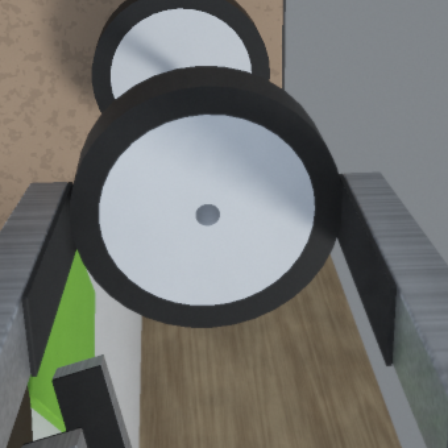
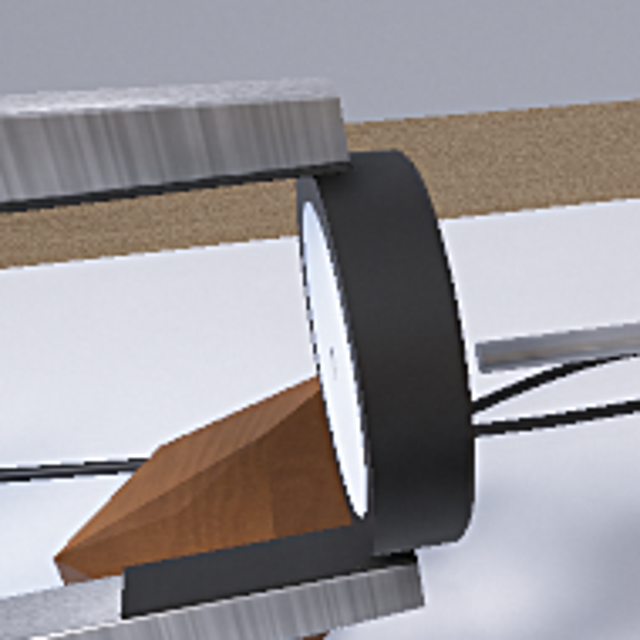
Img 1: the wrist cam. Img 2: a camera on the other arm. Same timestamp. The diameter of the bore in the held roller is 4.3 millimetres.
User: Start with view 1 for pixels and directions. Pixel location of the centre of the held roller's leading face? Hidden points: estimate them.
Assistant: (203, 183)
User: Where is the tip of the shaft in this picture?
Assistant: (190, 163)
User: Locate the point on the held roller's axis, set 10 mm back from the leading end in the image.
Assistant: (207, 210)
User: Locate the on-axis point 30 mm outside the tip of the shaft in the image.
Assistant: (199, 247)
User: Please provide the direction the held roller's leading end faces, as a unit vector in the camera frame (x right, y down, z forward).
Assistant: [-0.06, -0.34, 0.94]
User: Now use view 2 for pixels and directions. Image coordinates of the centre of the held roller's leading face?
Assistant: (428, 351)
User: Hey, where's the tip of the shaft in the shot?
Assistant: (479, 358)
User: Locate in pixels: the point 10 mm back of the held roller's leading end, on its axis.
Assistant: (346, 362)
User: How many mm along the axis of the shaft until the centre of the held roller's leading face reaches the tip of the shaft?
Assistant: 6 mm
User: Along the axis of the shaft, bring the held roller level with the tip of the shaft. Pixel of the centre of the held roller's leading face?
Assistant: (480, 345)
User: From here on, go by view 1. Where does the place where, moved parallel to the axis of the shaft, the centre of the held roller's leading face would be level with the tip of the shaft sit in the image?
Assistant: (201, 168)
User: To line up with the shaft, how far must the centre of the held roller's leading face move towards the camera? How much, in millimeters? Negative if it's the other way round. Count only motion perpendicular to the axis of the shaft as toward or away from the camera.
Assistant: 1
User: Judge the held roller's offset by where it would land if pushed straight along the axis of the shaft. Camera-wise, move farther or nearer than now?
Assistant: Nearer
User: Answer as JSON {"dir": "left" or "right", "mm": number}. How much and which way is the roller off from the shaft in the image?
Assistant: {"dir": "right", "mm": 2}
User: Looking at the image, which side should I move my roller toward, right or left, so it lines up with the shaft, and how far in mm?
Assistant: Left, 2 mm
